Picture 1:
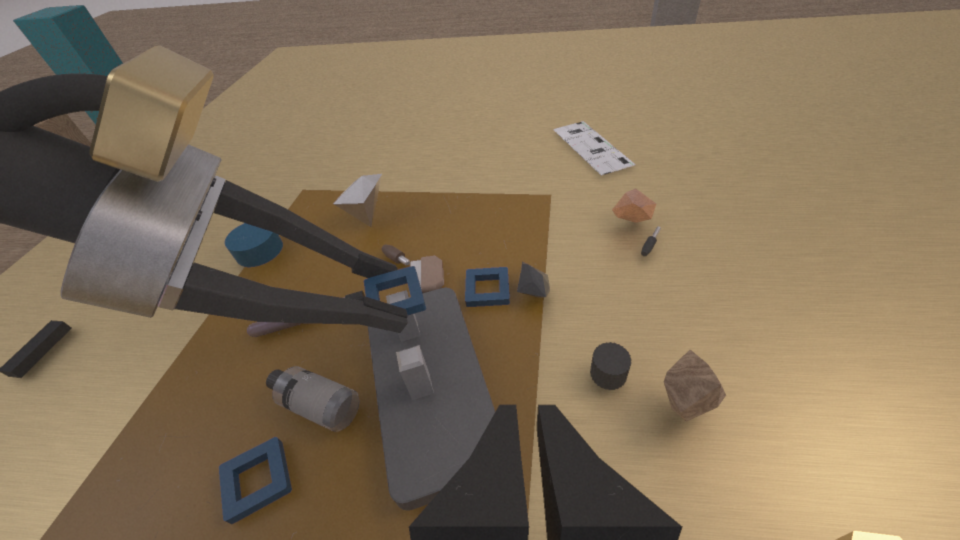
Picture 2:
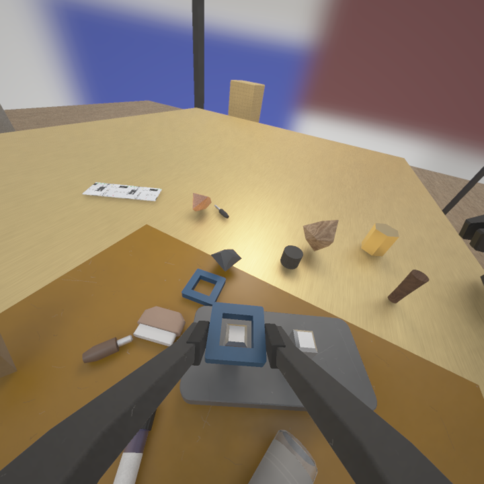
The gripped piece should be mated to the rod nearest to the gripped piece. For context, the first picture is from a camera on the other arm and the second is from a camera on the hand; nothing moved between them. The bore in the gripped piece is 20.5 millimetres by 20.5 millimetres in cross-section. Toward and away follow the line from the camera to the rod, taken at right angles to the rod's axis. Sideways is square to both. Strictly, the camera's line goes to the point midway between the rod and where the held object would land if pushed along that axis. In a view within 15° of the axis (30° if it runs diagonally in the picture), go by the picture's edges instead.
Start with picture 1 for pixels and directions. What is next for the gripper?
It's lined up and straight, so slide it straight on.
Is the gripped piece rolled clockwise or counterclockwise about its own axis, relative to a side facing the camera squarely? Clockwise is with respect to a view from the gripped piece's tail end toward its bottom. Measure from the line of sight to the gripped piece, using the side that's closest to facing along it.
Clockwise
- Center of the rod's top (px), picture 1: (397, 298)
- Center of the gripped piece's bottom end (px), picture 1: (395, 298)
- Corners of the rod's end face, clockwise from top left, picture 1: (388, 295), (403, 291), (406, 302), (390, 306)
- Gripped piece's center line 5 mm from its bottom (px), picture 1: (393, 293)
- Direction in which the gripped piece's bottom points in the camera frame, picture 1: [0.09, 0.70, 0.71]
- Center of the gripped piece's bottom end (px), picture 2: (236, 334)
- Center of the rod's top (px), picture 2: (236, 333)
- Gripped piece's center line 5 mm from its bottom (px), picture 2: (236, 331)
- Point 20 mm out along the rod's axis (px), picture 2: (240, 319)
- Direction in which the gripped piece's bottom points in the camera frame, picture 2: [-0.13, 0.74, 0.66]
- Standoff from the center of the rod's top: 0 mm
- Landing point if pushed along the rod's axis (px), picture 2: (235, 334)
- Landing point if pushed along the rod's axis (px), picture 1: (395, 298)
